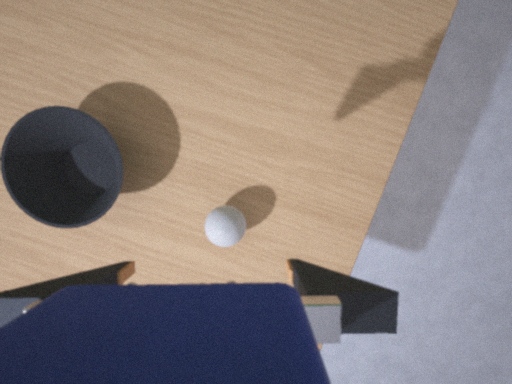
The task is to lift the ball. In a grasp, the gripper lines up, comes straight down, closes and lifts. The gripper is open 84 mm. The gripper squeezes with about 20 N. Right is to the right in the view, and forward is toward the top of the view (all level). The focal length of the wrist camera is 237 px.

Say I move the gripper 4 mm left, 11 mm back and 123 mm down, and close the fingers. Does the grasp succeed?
Yes

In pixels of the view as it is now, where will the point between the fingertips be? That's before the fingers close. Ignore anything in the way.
(228, 228)

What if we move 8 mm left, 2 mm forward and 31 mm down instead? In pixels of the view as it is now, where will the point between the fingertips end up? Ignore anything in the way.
(207, 243)

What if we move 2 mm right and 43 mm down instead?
(224, 241)

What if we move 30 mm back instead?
(211, 315)

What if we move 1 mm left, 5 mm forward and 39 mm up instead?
(189, 293)
